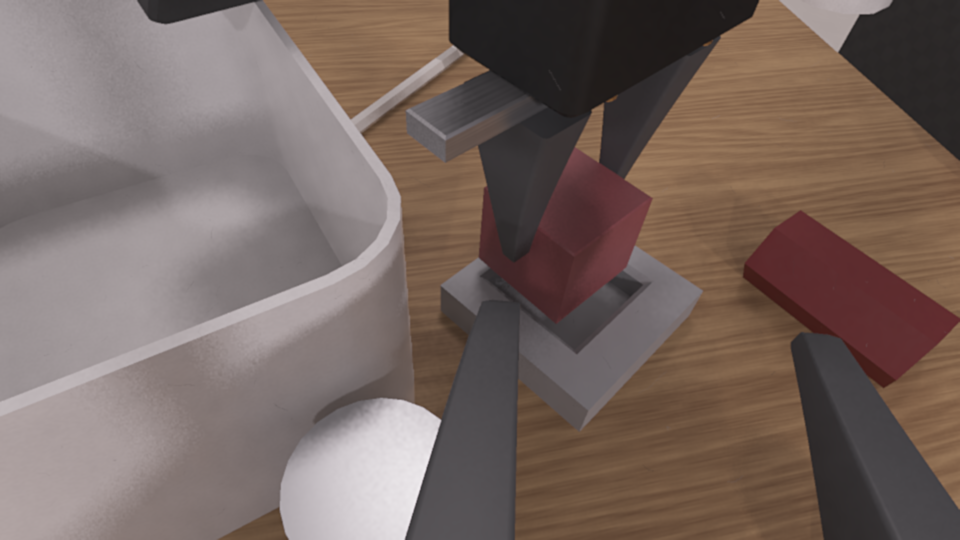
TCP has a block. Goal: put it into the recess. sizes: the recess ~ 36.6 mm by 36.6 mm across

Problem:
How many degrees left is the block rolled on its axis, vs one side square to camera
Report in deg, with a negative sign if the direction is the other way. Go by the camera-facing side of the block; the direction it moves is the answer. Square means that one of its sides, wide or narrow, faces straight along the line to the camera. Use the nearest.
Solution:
33

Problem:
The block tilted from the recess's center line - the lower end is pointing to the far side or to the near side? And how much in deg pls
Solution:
0 degrees

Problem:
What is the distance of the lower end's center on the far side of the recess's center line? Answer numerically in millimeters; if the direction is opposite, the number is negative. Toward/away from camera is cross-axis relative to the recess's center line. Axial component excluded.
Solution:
0.6
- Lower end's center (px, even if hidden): (552, 263)
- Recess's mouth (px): (567, 278)
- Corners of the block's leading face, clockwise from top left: (480, 259), (549, 212), (623, 268), (555, 323)
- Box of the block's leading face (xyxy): [480, 212, 623, 323]
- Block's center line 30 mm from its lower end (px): (568, 195)
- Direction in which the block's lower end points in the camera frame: [-0.05, 0.64, 0.77]
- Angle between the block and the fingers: 0 degrees
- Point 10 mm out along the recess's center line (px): (572, 258)
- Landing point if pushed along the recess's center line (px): (550, 273)
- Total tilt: 0 degrees
